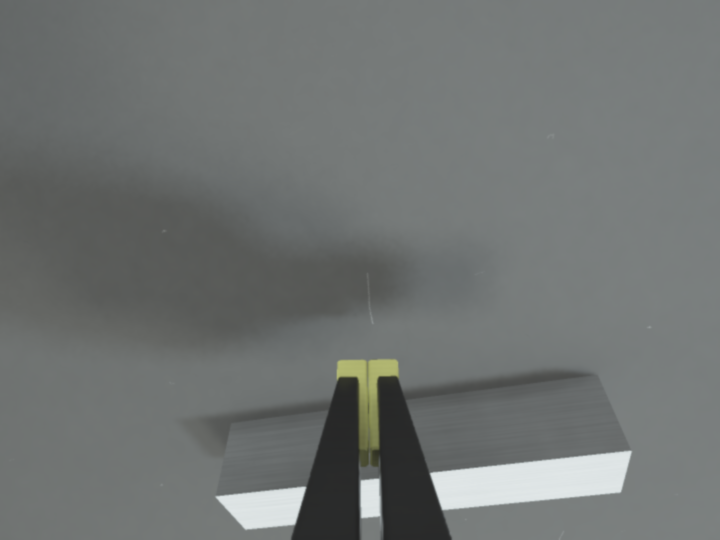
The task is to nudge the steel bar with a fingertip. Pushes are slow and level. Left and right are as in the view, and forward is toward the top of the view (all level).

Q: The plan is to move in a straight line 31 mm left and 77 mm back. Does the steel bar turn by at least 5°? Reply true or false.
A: true

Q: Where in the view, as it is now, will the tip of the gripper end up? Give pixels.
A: (287, 490)

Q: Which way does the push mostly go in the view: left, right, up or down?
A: down

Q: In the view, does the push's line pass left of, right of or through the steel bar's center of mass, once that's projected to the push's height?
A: Left of it
